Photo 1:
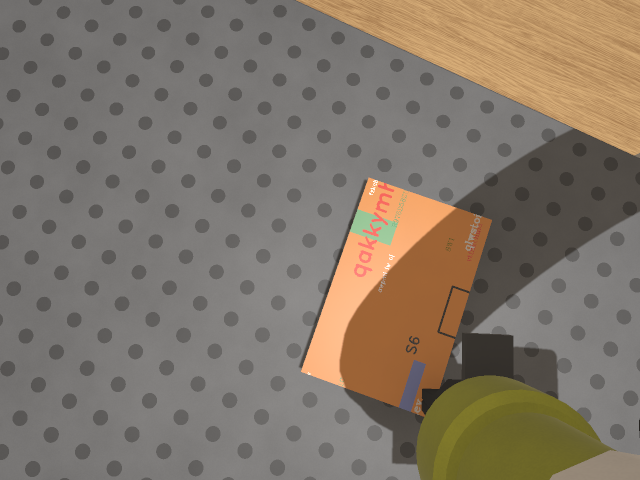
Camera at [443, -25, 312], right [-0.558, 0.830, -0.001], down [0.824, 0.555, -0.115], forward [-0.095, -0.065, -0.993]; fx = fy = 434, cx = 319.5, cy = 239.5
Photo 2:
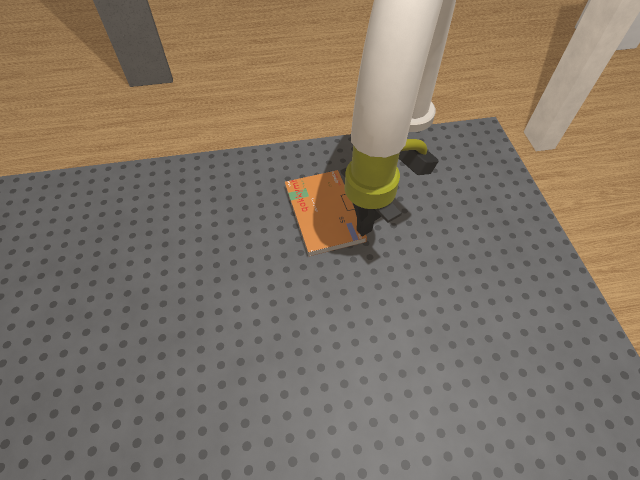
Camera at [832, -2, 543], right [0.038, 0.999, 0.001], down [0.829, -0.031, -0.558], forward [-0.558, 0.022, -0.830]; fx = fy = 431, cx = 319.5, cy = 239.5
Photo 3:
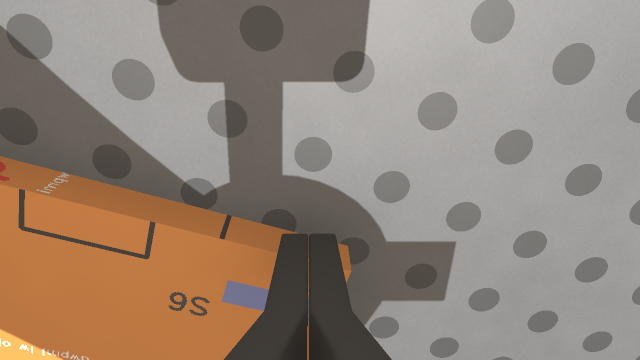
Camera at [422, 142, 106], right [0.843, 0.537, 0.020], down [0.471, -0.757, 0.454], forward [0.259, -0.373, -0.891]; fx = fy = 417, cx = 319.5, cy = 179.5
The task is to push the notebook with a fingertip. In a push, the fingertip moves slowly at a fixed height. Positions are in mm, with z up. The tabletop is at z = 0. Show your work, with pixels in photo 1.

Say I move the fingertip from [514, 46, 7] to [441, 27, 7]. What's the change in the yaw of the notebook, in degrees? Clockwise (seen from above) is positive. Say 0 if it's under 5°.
Center of mass: [396, 294]
Path: [349, 438] to [384, 331]
The line of the push goes through the center of mass.
That leaves almost no lever to turn it.
Answer: 0
